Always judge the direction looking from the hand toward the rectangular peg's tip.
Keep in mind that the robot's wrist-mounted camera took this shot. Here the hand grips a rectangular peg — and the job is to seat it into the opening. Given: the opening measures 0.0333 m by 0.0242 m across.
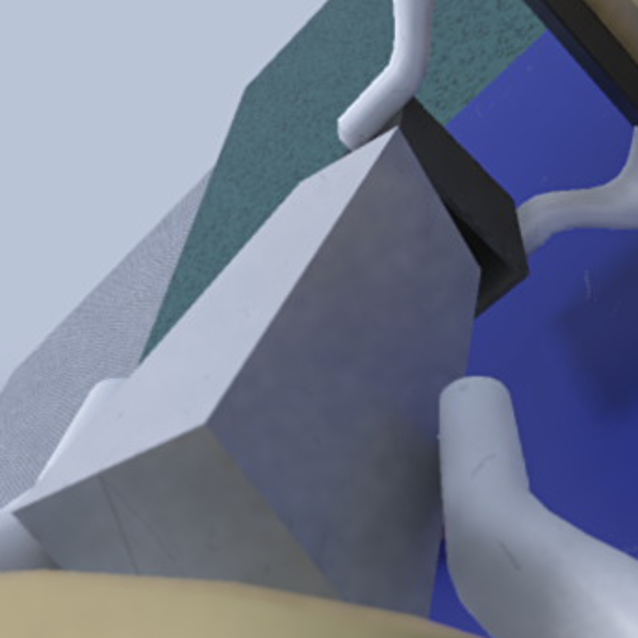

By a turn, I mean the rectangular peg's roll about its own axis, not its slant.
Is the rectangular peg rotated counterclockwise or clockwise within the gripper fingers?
counterclockwise

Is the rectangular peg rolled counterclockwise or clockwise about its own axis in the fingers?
counterclockwise
